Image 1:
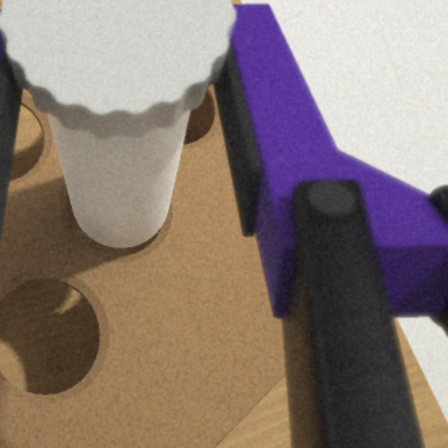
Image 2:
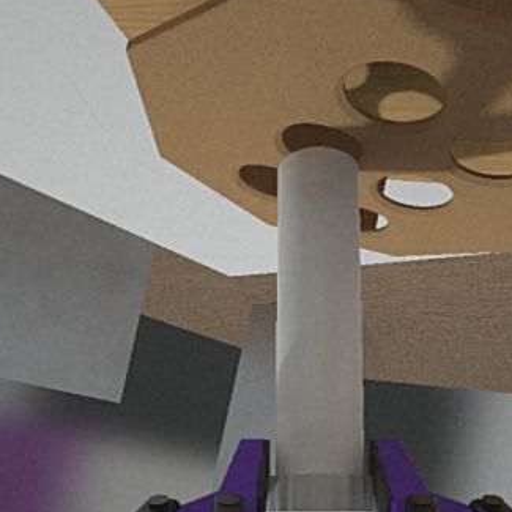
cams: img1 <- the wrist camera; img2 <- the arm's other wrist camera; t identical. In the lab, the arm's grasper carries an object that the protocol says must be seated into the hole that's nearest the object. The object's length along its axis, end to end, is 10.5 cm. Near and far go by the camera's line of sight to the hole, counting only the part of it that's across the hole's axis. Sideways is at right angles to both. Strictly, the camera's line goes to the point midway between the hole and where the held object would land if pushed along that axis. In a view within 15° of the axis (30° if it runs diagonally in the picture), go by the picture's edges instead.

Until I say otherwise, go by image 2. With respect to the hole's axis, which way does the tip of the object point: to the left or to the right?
Left
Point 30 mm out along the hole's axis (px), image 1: [142, 155]

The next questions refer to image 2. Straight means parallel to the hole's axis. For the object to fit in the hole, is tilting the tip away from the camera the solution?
No

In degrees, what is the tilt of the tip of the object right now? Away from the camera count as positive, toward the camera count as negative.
+9.4°
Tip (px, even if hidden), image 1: [120, 198]

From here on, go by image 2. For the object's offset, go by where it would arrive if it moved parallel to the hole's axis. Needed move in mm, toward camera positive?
-0.9 mm

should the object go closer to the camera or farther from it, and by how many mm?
farther from the camera, 0.9 mm
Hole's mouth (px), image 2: [321, 151]
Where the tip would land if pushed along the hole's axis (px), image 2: [322, 150]
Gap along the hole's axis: 6.3 mm
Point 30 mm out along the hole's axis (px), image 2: [301, 245]
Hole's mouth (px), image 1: [116, 204]
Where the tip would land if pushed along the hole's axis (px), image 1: [115, 208]
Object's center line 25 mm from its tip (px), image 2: [318, 245]
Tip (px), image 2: [318, 170]
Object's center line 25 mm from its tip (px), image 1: [119, 171]
